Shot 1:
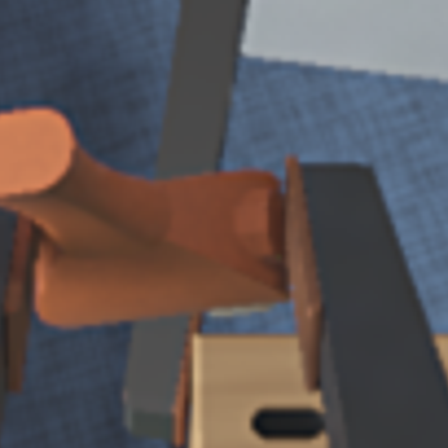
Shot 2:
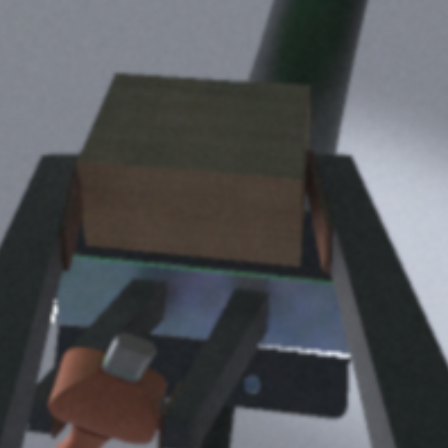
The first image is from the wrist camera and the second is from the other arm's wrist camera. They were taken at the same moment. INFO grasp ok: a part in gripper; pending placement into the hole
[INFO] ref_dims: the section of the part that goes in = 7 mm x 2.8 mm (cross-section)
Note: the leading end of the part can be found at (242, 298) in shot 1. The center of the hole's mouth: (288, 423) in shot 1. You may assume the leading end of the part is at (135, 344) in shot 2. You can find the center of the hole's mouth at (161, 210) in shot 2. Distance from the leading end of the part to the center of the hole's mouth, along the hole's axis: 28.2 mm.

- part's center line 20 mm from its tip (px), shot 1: (161, 249)
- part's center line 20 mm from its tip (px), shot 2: (108, 397)
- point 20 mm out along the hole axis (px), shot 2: (167, 305)
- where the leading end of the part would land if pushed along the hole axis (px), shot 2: (124, 214)
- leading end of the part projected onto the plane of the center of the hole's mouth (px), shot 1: (233, 407)
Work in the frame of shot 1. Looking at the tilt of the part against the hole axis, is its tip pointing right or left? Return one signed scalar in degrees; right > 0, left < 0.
19
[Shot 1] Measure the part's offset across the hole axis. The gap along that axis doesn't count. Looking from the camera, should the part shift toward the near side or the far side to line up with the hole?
Near side
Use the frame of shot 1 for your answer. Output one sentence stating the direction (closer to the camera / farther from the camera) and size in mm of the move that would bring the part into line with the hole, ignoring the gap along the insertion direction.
Move it 0.7 mm closer to the camera.
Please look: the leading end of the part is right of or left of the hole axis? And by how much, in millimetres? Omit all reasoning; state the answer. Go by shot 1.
5.6 mm left
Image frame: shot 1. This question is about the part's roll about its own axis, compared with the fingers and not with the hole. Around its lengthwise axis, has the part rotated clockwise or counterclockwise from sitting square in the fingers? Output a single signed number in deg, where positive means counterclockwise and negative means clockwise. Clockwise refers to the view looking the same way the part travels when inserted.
2
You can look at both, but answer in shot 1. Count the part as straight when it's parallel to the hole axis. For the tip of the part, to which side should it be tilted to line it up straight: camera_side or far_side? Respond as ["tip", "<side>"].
["tip", "camera_side"]
